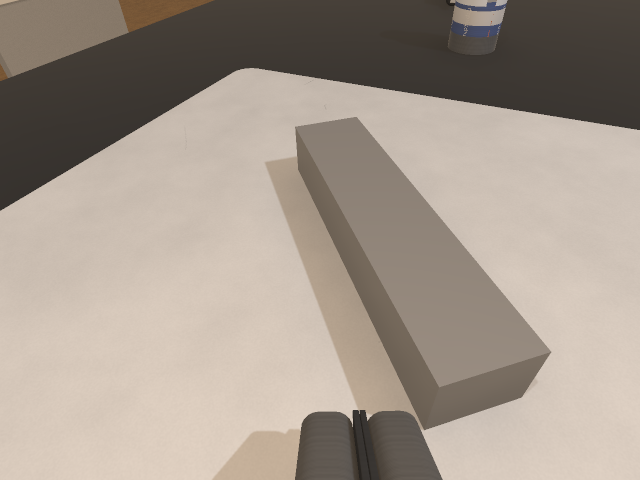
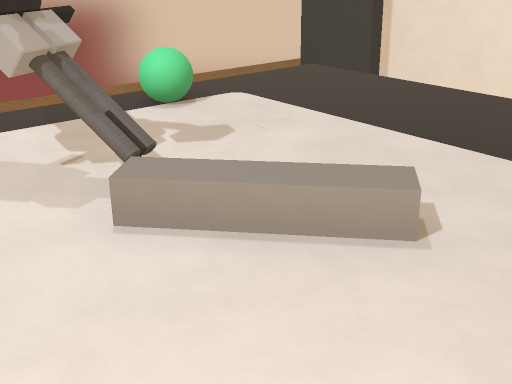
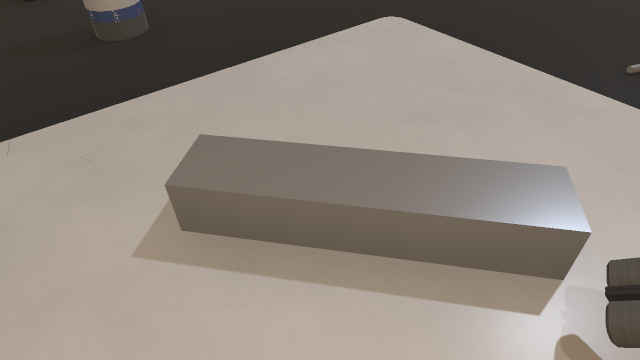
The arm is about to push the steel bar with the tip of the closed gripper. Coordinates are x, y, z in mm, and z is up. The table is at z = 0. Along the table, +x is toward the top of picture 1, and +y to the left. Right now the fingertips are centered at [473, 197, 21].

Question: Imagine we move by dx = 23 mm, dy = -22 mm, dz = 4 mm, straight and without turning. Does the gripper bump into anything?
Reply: Yes

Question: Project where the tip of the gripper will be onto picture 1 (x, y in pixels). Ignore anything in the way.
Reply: [427, 341]

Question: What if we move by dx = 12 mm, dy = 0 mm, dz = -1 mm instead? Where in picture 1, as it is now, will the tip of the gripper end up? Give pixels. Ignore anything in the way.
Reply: [356, 385]

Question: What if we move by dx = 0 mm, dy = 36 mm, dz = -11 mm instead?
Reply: [227, 445]
